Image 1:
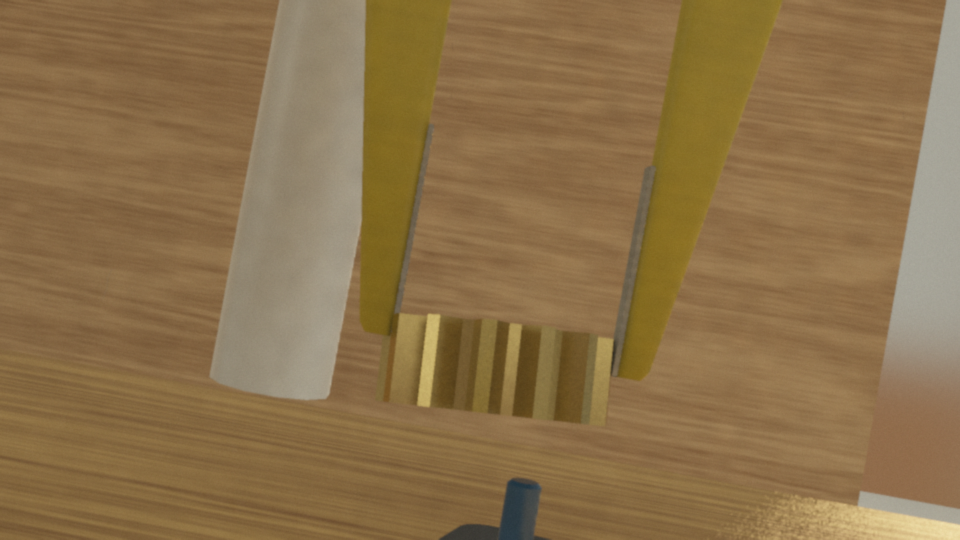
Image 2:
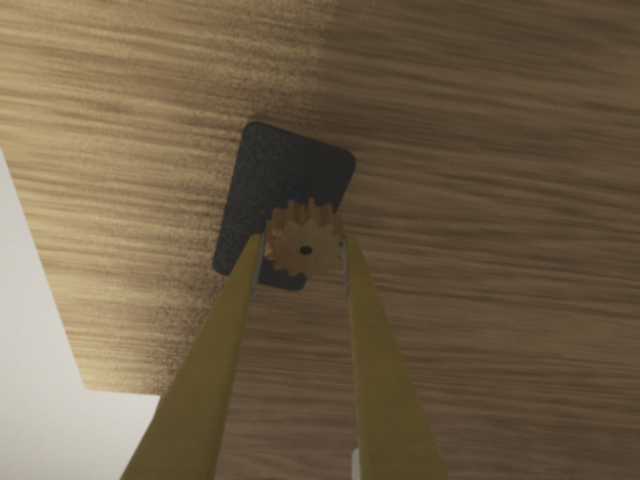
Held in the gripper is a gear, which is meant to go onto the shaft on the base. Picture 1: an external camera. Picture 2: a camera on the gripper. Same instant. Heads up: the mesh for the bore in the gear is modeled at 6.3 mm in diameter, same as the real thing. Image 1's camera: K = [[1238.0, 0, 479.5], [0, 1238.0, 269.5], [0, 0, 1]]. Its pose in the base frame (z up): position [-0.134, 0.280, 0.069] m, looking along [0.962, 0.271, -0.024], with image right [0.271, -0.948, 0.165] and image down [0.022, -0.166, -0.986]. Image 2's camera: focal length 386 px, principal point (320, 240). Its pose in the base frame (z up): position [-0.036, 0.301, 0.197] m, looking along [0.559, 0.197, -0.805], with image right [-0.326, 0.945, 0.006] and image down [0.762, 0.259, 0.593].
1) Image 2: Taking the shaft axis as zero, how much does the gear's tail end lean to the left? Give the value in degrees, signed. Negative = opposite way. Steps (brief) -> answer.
Leading end at (305, 229)
10 mm back along its center line: (305, 243)
If it were straight, that would be at (304, 241)
The difference has a component of 1.2 px to the right
At about 2.11 px/mm, that's 1.2 / 2.11 = 0.6 mm
Its tail end leans asin(0.6 / 10) = 3° that way, so its leading end points to the left
Answer: -3

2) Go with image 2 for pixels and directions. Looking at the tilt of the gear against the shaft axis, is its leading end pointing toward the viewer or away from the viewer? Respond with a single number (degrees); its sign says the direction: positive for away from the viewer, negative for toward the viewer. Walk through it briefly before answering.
Leading end at (305, 229)
10 mm back along its center line: (305, 243)
If it were straight, that would be at (304, 241)
The difference has a component of 2.2 px away from the viewer
At about 1.69 px/mm, that's 2.2 / 1.69 = 1.3 mm
Its tail end leans asin(1.3 / 10) = 7° that way, so its leading end points toward the viewer
Answer: -7

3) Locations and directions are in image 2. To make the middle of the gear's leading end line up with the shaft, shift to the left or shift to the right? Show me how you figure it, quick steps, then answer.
Leading end at (305, 229), shaft at (290, 218)
Gap along the axis ≈ 10.5 mm
Pushed straight on, it lands at (305, 217)
Its miss has a component of 15.0 px to the right
Scale that way ≈ 1.94 px/mm
Offset = 15.0 / 1.94 = 7.7 mm
Answer: Left

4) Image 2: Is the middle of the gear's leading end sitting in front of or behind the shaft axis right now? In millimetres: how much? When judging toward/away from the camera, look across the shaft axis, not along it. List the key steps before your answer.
Image 2: leading end at (305, 229), shaft at (290, 218)
Image 1: leading end at (490, 413), shaft at (525, 480)
Let g be the gap along the axis, d the offset away from image 2's camera, and s the offset to the right in image 2
s ≈ 7.7 mm
In image 2 it looks 4.8 mm out along the axis: 0.55 g + 0.83 d - 0.03 s = 4.8
In image 1 it looks 10.1 mm out along the axis: 0.98 g + 0.18 d = 10.1
Solving: g = 10.5 mm, d = -0.9 mm
Answer: 0.9 mm in front

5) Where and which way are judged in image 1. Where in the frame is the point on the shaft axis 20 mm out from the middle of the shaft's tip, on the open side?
(544, 365)

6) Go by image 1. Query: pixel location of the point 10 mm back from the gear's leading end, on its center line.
(496, 354)

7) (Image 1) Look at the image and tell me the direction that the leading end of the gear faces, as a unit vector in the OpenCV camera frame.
[-0.11, 0.99, -0.11]

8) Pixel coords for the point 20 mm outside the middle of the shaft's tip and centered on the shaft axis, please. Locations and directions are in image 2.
(288, 241)

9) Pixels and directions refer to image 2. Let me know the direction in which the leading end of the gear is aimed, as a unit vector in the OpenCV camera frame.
[-0.05, -0.70, 0.72]

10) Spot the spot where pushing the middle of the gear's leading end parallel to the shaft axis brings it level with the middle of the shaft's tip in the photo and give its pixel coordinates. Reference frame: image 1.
(480, 474)

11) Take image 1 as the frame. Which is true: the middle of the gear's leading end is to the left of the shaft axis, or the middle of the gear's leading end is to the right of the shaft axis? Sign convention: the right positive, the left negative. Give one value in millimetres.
-7.7

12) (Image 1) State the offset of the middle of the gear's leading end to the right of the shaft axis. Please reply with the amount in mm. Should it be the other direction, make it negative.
-7.7
